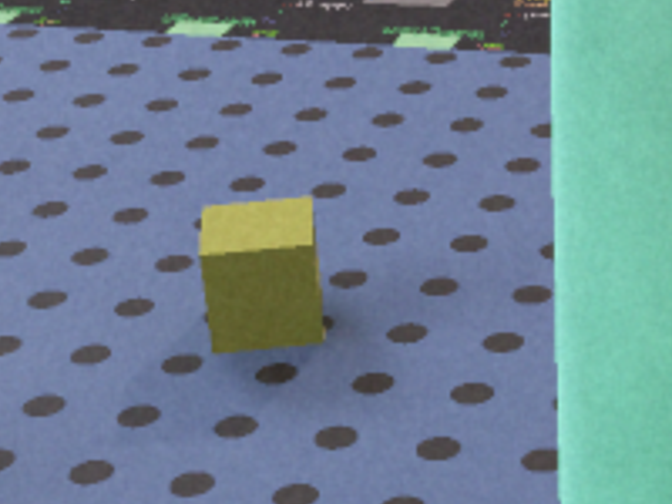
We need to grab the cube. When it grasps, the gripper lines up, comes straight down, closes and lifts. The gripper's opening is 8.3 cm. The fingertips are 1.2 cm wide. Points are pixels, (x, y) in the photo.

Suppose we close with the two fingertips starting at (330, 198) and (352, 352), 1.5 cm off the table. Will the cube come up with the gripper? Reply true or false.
false
